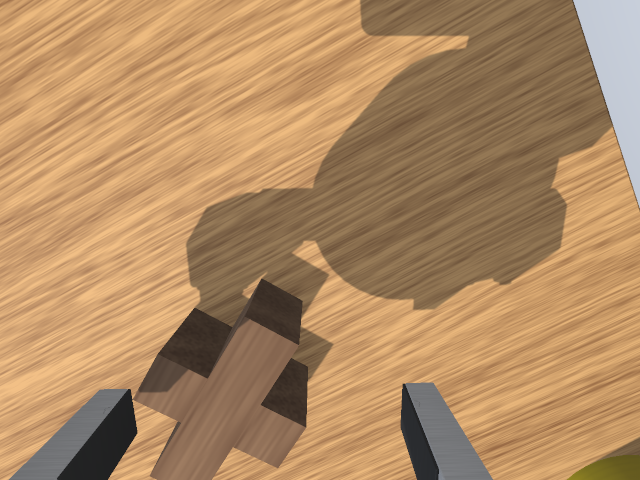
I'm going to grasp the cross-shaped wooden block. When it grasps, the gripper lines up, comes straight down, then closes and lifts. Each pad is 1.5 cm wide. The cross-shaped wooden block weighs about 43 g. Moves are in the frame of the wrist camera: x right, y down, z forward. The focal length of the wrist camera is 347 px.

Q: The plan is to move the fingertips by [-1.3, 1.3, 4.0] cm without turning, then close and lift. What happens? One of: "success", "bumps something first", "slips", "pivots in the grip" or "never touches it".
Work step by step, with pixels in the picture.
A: Open fingertips: [154, 394] and [345, 390]
Their height above the table: 1.2 cm
Way in: clear.
The fingers overlap it by 2.3 cm from their tips.
Width at the pads: 4.8 cm
Once gripped, the pads press on it about 15° from head-on.
Weight: about 43 g
Center of mass: [232, 380], 1.0 cm horizontally from the middle of where it's gripped
The pads can hold that.
Answer: success
